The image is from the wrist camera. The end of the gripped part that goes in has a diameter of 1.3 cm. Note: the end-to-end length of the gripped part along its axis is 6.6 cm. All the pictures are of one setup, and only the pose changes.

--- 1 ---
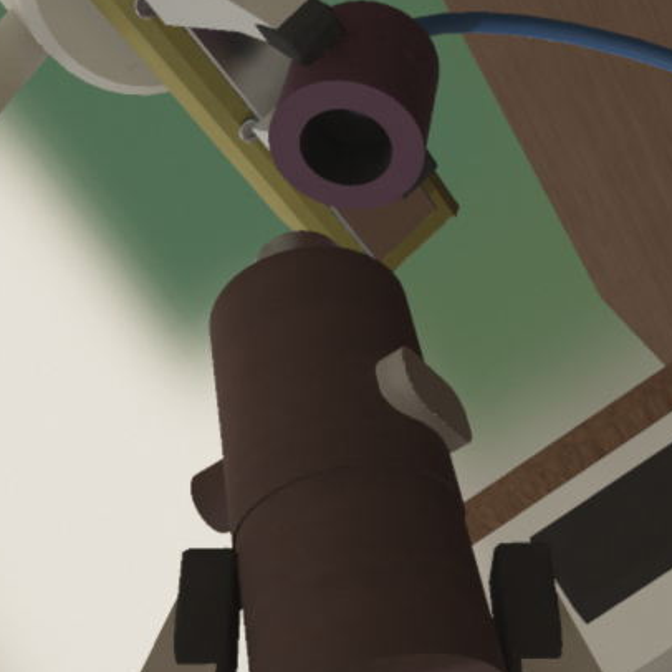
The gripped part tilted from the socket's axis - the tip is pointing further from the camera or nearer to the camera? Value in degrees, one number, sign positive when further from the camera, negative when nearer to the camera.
5

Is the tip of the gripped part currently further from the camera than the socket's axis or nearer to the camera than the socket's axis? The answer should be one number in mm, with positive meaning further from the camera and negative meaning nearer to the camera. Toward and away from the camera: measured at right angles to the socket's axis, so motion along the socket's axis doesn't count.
-2.1

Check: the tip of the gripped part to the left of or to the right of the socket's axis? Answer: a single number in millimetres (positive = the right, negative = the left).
-2.3

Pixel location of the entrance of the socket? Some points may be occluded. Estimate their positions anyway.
[345, 148]

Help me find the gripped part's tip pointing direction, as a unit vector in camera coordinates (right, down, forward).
[-0.15, -0.74, 0.66]

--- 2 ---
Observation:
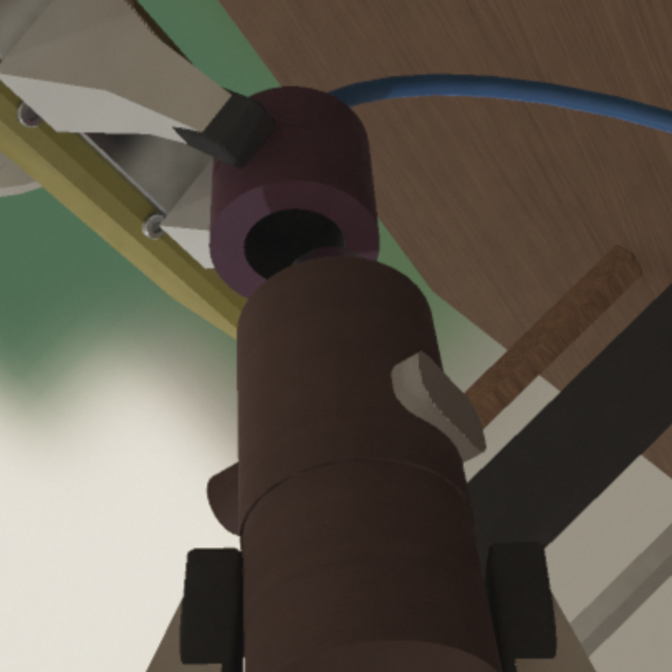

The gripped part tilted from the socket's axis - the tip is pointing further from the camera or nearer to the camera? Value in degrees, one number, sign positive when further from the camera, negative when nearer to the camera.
4

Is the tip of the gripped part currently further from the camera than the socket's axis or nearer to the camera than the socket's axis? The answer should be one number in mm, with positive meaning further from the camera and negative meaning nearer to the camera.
-0.5

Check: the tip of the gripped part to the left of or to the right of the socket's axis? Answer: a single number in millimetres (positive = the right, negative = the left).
4.7

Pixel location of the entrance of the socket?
[294, 248]

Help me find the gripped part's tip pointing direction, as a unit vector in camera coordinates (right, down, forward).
[-0.08, -0.69, 0.72]
